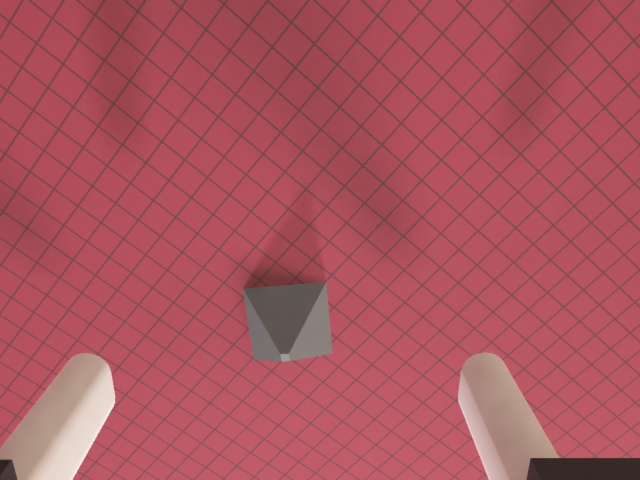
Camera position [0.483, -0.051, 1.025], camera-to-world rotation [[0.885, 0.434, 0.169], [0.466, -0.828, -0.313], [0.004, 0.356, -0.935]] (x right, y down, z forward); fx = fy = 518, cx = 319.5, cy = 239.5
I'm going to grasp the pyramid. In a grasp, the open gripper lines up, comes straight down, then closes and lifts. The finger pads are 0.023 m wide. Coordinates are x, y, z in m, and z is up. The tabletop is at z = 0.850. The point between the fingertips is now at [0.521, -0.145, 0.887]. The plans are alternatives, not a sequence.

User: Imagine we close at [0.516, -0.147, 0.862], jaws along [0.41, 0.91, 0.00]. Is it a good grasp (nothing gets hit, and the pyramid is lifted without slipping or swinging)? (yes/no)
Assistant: no

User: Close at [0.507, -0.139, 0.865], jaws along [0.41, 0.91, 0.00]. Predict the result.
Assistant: It slips out of the fingers as they lift.
